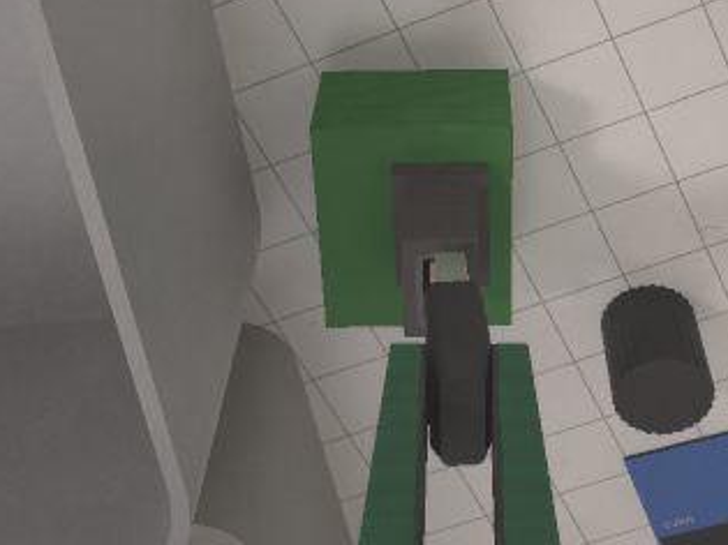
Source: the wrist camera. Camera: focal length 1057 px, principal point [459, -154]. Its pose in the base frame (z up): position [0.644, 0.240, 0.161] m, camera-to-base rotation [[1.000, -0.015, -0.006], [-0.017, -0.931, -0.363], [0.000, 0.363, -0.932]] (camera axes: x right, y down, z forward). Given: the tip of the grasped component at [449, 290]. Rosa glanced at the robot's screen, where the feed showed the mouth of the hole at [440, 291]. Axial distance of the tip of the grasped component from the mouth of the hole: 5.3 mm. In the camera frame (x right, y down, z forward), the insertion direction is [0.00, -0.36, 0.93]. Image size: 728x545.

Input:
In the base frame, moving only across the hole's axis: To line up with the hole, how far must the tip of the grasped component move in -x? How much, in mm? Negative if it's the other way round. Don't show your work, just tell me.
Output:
2
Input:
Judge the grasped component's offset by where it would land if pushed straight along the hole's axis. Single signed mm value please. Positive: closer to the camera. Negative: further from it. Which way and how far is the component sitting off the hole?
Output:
5
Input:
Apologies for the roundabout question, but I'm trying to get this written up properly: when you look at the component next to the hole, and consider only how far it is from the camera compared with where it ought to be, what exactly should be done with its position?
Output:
Move it farther from the camera
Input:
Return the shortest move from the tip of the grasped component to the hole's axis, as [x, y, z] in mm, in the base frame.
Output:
[-1.6, -5.1, 0.0]
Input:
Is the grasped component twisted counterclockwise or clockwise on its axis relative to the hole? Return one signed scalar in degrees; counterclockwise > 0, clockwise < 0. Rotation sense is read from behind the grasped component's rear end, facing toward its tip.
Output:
-1
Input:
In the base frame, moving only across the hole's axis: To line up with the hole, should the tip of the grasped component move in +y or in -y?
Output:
-y
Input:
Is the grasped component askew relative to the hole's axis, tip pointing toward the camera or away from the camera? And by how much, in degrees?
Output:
Away, 16°
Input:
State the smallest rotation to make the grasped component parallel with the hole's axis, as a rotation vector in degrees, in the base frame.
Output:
[16, -4, 0]
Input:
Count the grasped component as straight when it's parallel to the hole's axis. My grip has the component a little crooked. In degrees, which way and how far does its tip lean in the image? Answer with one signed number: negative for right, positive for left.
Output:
3°
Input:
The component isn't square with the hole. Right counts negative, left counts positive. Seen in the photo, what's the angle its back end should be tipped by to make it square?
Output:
3°
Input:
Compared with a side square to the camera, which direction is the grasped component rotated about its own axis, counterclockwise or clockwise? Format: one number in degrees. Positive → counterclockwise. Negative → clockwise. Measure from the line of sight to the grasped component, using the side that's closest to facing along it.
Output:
-5
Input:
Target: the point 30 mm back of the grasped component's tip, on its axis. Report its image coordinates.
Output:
[462, 416]
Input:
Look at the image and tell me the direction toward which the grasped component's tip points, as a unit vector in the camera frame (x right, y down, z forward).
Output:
[-0.06, -0.09, 0.99]
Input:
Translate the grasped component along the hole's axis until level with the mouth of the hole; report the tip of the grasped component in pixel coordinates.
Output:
[450, 264]
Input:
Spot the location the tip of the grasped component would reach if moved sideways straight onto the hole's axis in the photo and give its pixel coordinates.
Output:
[439, 317]
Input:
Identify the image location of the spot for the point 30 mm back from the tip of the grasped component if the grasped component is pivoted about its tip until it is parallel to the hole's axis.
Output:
[447, 475]
